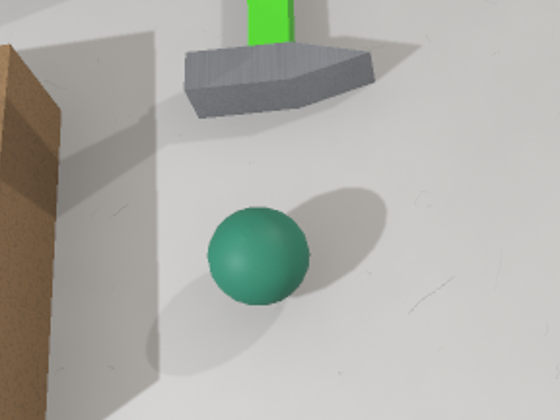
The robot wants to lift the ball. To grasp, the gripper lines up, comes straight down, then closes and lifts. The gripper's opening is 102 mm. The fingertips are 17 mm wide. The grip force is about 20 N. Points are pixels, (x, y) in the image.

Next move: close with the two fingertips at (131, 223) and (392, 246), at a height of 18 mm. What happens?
It's held firmly, and lifts cleanly.
